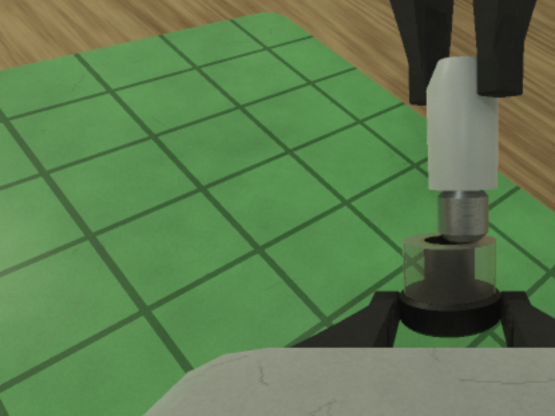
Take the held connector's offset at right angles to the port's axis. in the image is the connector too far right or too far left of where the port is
too far right
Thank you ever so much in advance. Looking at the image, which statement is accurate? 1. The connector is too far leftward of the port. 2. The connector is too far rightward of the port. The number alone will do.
2
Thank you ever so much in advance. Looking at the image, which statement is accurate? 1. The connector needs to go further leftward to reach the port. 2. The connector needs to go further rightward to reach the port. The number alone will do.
1
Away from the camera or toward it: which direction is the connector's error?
Toward the camera.
